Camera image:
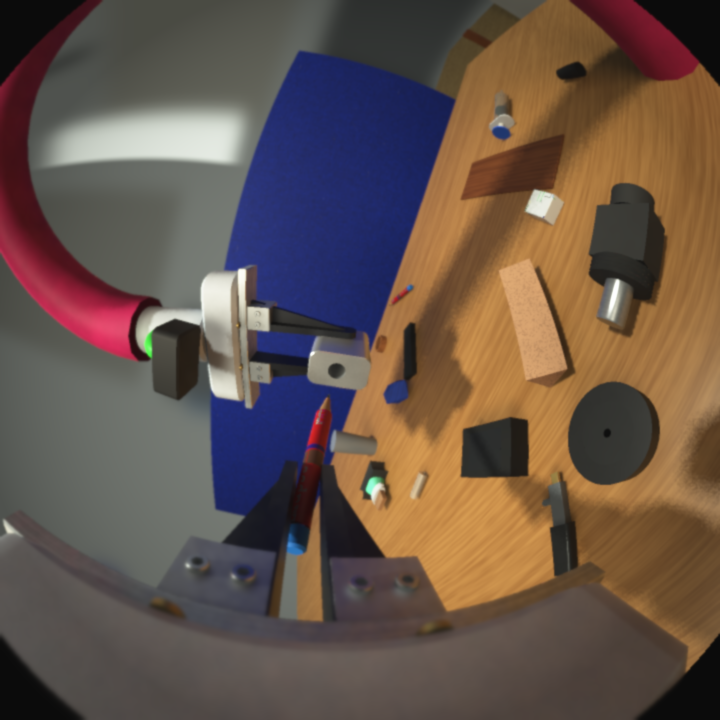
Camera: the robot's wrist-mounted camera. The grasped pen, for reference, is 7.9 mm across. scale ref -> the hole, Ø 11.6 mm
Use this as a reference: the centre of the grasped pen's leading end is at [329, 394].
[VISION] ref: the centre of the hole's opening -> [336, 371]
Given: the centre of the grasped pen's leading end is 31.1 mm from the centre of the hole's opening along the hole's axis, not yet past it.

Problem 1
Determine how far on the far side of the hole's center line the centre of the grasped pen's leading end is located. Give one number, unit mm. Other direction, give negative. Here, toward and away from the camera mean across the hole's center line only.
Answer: -2
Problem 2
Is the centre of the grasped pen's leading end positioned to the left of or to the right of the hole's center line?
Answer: left
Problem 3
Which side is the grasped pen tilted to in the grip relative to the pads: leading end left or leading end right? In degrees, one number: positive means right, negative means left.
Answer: 6
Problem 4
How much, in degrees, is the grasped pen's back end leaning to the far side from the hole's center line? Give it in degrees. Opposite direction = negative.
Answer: 0
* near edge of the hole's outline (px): [337, 363]
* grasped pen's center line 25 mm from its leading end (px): [322, 423]
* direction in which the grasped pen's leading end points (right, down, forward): [0.04, -0.43, 0.90]
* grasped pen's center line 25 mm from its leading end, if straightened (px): [325, 424]
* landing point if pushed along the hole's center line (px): [332, 367]
